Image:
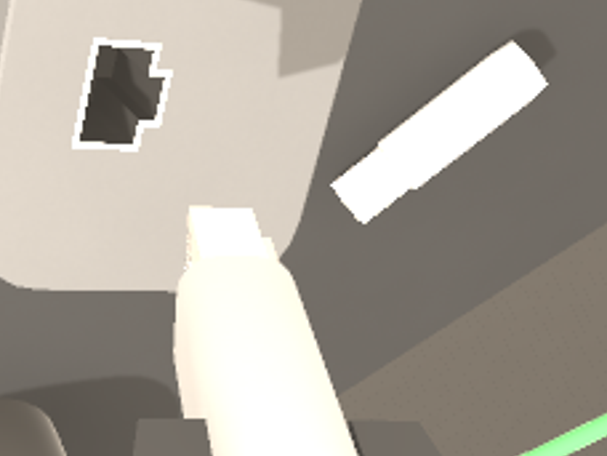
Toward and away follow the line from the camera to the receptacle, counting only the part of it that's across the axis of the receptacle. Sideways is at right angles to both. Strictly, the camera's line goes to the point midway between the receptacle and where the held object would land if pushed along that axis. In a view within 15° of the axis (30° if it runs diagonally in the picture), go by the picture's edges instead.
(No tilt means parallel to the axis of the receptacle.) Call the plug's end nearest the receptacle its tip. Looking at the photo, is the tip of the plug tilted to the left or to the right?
To the right.

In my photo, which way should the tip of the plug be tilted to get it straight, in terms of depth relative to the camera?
Toward the camera

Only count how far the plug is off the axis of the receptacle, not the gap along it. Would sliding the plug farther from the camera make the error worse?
Yes

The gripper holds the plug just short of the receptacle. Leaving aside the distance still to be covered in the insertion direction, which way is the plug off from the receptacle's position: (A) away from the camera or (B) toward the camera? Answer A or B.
A

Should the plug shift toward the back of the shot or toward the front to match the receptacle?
Toward the front

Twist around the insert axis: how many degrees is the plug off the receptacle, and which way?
9.7°, counterclockwise
